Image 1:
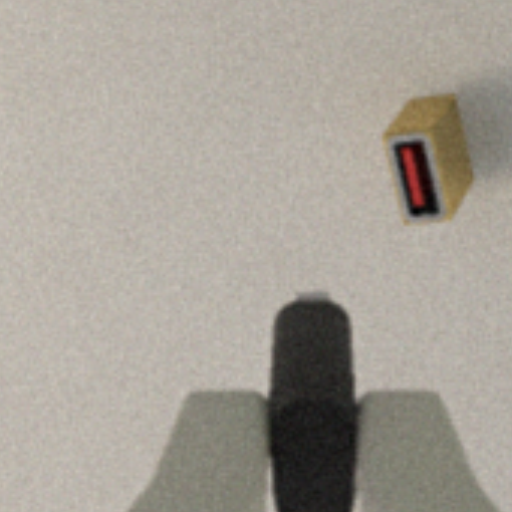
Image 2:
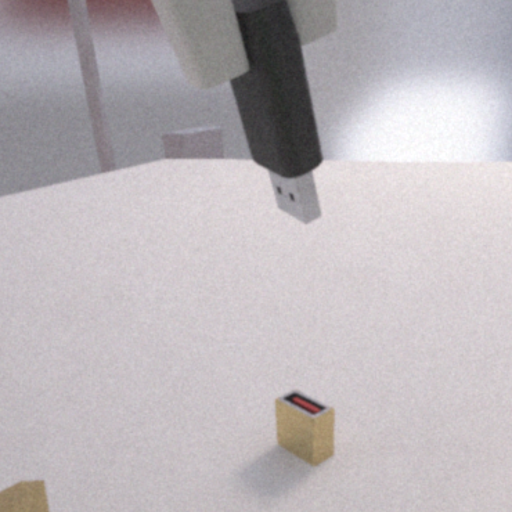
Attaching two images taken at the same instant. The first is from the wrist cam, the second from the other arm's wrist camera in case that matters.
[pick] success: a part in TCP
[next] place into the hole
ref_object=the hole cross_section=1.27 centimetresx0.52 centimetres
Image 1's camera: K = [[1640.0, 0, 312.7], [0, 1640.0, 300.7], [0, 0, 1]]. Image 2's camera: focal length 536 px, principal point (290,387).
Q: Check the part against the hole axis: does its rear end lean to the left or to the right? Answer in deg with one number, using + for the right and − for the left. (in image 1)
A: 18
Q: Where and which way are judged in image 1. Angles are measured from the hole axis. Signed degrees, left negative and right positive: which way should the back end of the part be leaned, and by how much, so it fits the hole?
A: -18°
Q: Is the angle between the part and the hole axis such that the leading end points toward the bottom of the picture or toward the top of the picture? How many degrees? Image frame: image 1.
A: Down, 9 degrees
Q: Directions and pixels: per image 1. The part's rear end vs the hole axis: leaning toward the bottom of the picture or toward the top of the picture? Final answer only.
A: Up
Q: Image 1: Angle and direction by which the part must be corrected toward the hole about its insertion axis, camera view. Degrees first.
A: 12° counterclockwise
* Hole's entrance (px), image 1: (416,178)
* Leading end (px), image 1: (313,334)
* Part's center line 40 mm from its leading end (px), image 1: (313,466)
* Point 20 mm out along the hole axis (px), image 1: (380,233)
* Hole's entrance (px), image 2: (304,403)
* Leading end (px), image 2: (299,212)
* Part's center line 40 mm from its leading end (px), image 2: (249,6)
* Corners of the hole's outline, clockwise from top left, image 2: (281,398), (295,391), (327,408), (313,415)
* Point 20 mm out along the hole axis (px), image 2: (302,336)
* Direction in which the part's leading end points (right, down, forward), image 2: [0.23, 0.67, 0.71]
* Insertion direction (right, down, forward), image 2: [0.03, 0.87, 0.49]
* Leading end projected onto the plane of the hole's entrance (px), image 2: (304,403)
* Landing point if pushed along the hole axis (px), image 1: (415,178)
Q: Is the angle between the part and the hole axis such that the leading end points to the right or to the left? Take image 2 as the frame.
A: Right
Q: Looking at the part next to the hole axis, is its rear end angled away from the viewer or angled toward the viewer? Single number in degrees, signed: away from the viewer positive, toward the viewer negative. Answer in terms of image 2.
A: -17
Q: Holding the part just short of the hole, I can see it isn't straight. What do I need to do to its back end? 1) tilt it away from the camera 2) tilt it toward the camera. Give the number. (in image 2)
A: 1
